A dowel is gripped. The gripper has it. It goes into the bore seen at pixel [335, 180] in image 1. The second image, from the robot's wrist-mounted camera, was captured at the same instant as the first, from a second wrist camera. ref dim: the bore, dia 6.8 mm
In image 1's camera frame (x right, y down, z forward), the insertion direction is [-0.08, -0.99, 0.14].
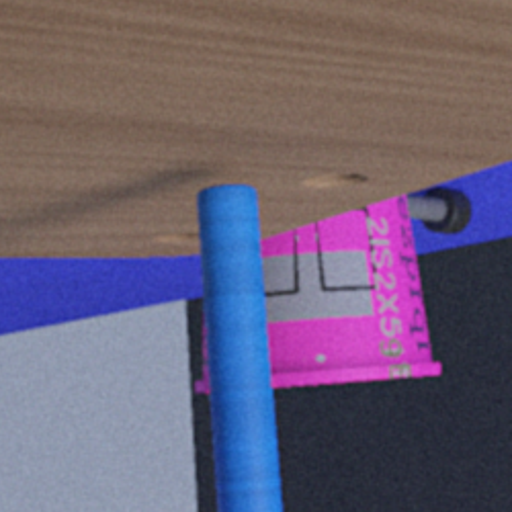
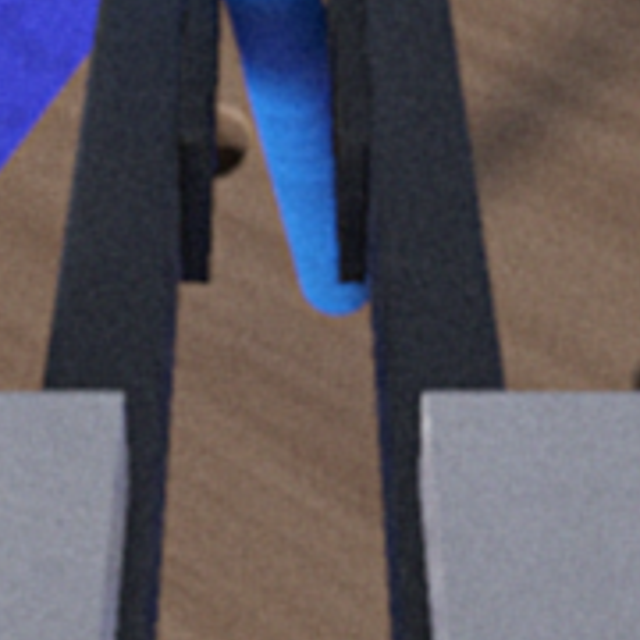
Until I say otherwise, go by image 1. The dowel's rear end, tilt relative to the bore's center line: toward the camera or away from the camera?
toward
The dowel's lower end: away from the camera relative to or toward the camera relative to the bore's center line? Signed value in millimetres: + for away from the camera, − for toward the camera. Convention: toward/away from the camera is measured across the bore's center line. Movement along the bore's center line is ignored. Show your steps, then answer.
Image 1: tip at (226, 190), bore at (335, 180)
Image 2: tip at (339, 280), bore at (210, 142)
Let g be the gap along the axis, d the offset away from image 1's camera, and s the offset to the right in image 1
s ≈ -12.1 mm
In image 1 it looks 0.1 mm out along the axis: 0.98 g + 0.18 d + 0.01 s = 0.1
In image 2 it looks -13.7 mm out along the axis: 0.49 g + 0.83 d + 0.25 s = -13.7
Solving: g = 2.9 mm, d = -14.6 mm
So: -14.6
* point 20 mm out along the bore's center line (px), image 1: (348, 351)
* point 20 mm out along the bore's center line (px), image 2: (178, 23)
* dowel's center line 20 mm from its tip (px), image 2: (314, 175)
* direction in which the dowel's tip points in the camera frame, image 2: [0.12, 0.57, 0.82]
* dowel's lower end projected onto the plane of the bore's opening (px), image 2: (342, 294)
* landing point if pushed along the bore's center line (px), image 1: (224, 163)
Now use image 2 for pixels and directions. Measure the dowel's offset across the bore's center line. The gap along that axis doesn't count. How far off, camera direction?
17.0 mm too close to the camera.
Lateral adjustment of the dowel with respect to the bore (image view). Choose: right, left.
Left
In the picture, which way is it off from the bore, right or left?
right
